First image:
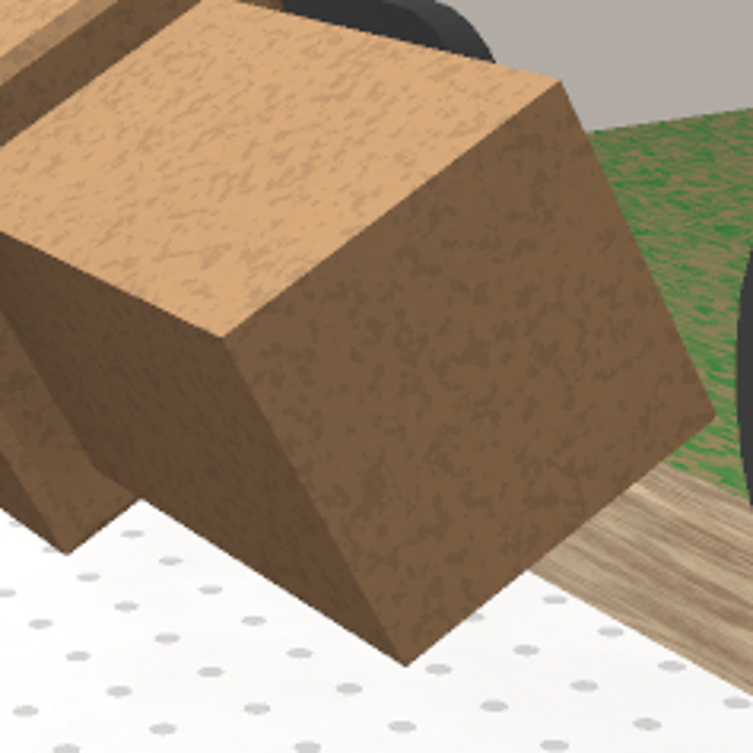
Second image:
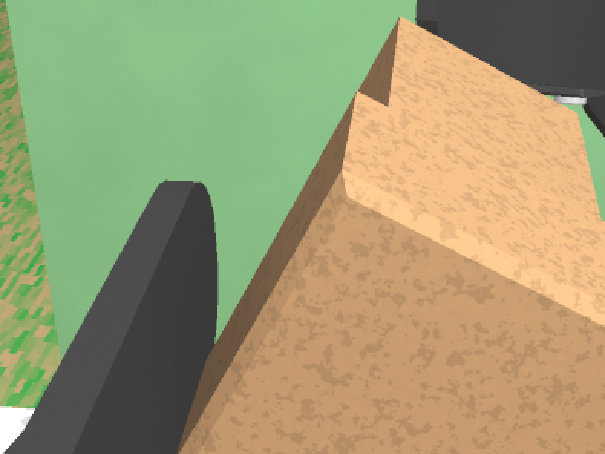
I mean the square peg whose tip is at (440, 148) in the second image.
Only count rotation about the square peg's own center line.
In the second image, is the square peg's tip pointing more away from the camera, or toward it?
away
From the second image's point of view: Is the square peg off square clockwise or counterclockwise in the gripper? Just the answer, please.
clockwise
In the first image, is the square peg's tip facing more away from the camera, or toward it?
toward
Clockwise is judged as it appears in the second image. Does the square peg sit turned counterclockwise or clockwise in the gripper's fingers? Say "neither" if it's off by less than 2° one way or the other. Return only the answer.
clockwise
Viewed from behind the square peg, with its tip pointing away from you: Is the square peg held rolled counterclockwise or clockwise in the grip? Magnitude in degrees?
28° clockwise
